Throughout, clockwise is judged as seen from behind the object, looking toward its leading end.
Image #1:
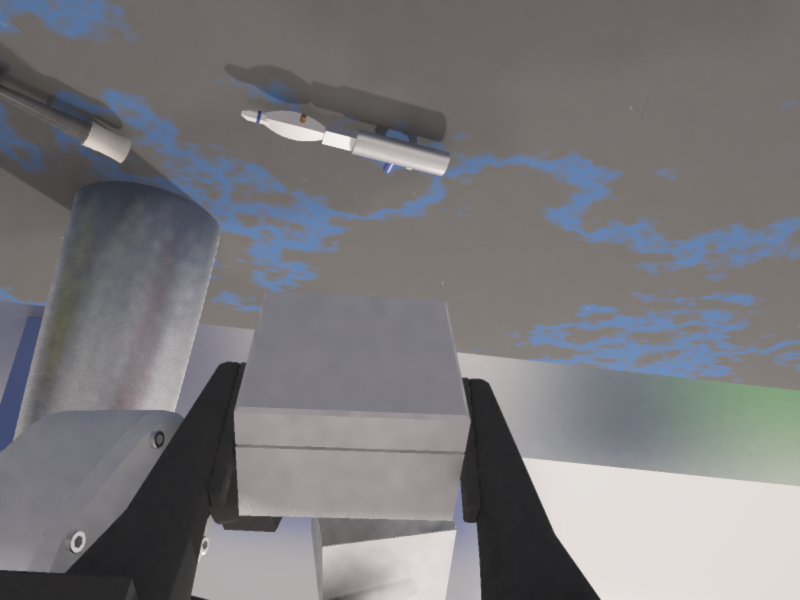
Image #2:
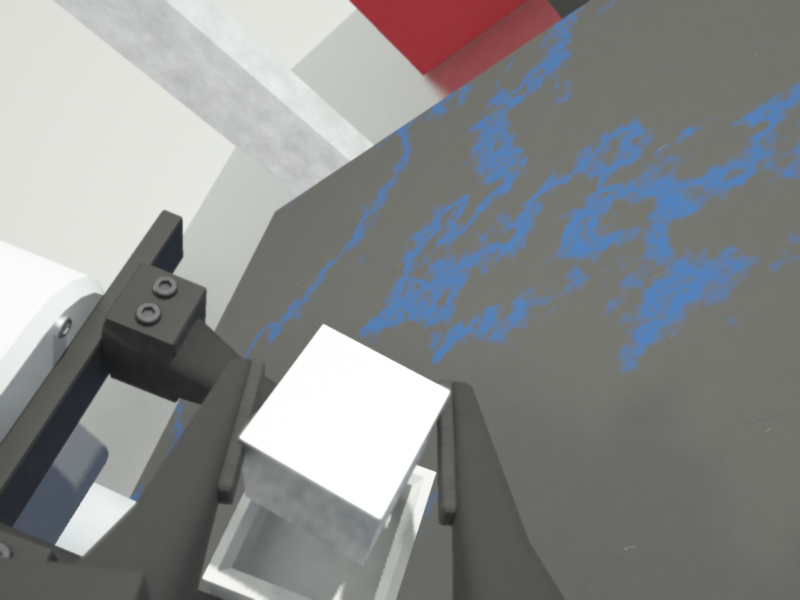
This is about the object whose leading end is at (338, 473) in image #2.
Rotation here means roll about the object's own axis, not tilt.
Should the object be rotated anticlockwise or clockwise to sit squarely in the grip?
Anticlockwise
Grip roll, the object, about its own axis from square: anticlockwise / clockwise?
Clockwise
